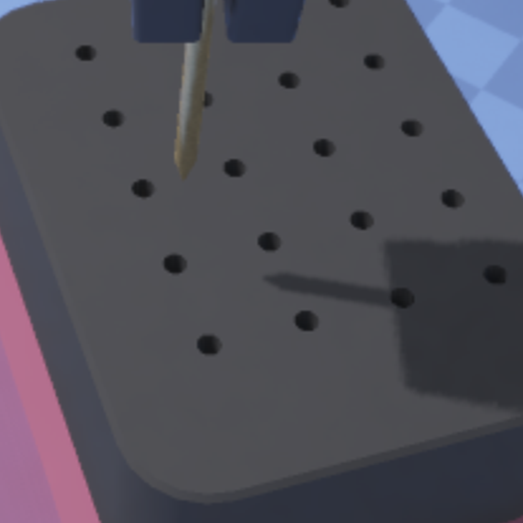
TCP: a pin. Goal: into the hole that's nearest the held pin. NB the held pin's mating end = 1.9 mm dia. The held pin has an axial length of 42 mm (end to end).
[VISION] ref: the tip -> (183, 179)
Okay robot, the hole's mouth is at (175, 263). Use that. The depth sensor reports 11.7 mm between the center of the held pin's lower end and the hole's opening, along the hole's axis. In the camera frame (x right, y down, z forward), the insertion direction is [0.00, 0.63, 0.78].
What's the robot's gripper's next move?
It's lined up and straight, so push it straight in.
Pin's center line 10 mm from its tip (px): (192, 98)
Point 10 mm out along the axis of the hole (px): (182, 192)
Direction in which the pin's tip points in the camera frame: [0.00, 0.63, 0.78]
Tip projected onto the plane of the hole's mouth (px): (174, 263)
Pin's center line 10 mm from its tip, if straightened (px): (192, 98)
